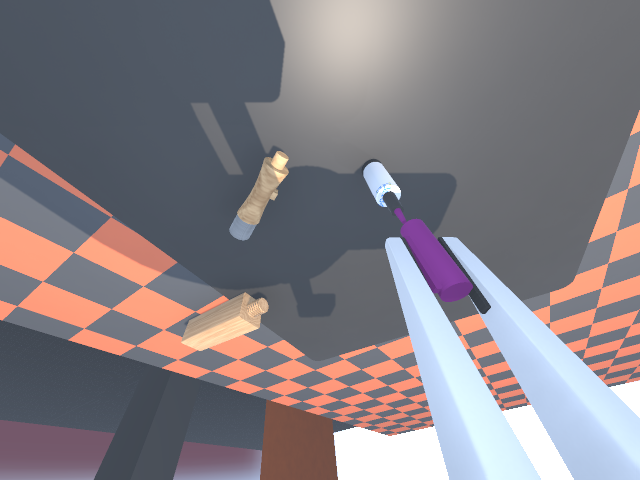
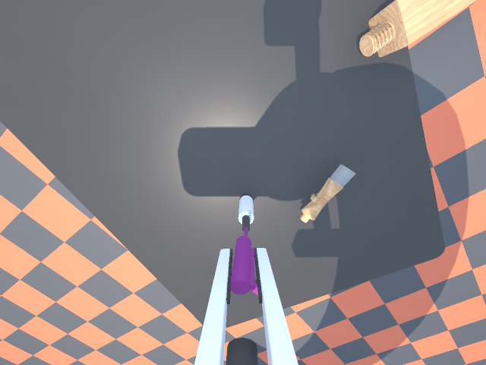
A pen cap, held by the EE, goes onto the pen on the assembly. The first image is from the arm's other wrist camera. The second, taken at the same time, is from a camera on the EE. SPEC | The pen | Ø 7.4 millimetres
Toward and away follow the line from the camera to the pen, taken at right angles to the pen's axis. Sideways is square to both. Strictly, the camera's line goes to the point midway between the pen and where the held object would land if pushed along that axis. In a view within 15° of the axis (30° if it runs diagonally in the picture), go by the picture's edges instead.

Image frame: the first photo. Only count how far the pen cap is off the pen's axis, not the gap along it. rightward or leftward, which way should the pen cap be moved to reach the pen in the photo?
leftward
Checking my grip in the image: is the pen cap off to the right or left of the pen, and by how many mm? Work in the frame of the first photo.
Right, 1.5 mm
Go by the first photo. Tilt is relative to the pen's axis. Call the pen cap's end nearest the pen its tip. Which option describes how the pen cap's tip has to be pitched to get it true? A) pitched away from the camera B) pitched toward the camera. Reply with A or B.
A
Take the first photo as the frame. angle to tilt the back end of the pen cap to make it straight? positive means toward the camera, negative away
+2°
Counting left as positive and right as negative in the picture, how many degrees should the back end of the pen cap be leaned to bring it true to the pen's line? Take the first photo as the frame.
2°
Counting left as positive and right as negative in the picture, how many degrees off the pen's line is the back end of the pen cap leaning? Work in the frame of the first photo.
-2°
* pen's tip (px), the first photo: (404, 222)
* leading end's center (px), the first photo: (411, 228)
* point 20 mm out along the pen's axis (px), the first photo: (420, 249)
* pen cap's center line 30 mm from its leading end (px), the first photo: (445, 275)
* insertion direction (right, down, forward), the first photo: [-0.08, -0.64, 0.76]
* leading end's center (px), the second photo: (243, 241)
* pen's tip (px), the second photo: (245, 236)
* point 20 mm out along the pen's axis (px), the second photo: (245, 255)
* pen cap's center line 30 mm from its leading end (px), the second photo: (240, 275)
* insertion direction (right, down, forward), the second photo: [0.02, -0.37, 0.93]
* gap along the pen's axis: 0.0056 m
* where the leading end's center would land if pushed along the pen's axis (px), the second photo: (243, 236)
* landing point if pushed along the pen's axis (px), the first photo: (407, 221)
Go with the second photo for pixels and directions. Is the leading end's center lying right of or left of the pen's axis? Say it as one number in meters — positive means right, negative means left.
-0.0016
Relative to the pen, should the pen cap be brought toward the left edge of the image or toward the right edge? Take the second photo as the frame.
It should be brought toward the right edge.
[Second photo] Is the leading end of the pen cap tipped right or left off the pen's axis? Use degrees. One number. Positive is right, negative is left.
2
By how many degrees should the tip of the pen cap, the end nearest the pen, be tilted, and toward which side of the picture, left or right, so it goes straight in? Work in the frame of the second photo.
2° to the left
